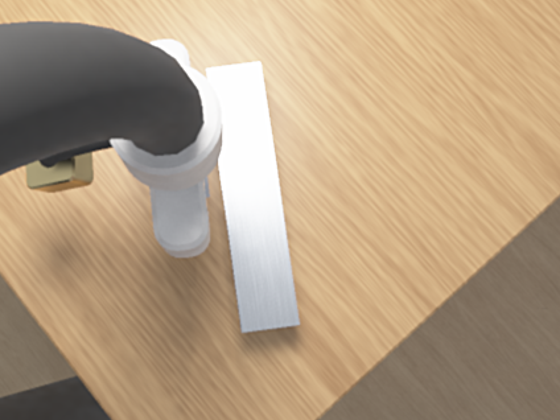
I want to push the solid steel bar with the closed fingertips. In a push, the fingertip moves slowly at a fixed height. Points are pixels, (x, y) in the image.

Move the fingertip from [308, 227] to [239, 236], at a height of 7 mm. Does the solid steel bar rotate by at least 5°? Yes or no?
Yes

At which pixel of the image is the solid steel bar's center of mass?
[250, 194]
